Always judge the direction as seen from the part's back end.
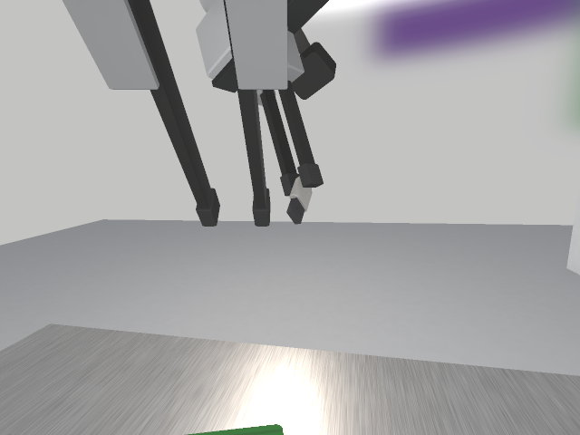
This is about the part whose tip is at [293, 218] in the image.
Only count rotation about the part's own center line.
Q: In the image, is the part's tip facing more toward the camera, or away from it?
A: toward
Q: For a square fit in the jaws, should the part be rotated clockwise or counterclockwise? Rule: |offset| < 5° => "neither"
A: clockwise
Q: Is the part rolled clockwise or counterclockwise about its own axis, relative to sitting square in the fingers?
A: counterclockwise
